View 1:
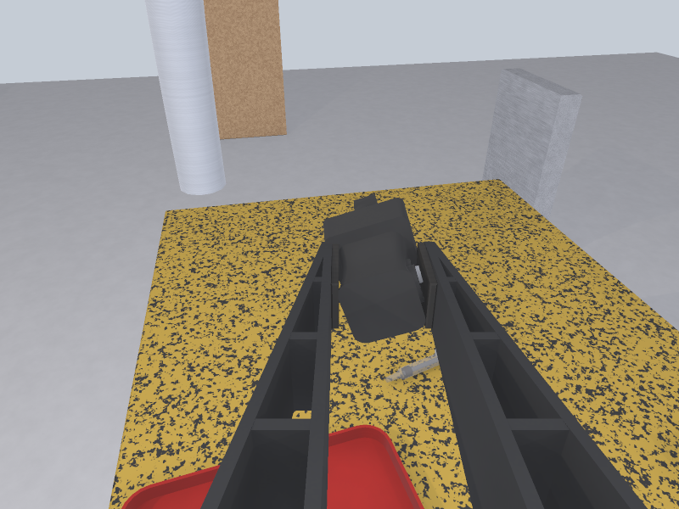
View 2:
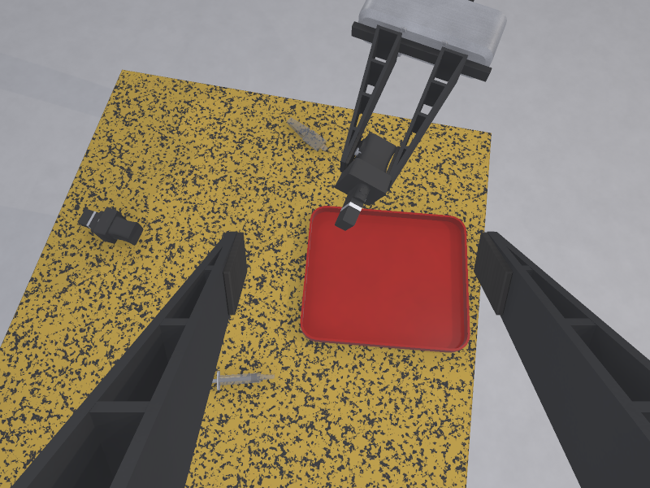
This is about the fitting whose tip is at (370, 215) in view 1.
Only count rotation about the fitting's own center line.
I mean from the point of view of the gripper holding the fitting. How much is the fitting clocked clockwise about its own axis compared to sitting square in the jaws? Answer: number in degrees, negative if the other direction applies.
-18
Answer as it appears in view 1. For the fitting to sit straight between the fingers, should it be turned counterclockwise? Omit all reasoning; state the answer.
No
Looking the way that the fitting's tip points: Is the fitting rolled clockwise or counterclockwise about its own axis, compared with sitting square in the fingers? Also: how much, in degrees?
Counterclockwise, 18°
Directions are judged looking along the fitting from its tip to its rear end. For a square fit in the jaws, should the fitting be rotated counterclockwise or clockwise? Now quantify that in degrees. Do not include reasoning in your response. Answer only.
Counterclockwise, 18°
